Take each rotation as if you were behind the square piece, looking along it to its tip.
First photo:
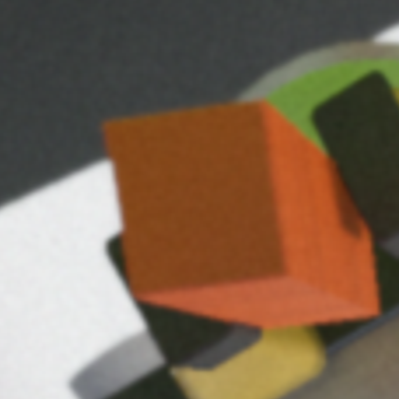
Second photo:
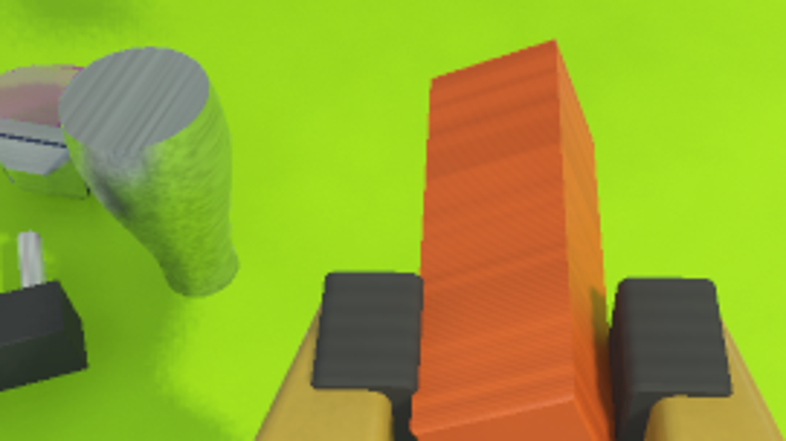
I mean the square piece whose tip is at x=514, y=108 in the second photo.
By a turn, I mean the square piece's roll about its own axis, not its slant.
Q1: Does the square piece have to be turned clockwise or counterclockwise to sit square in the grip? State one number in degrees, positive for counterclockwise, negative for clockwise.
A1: -22.0

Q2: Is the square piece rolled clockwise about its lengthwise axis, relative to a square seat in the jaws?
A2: No

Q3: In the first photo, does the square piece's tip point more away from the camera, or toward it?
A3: Toward
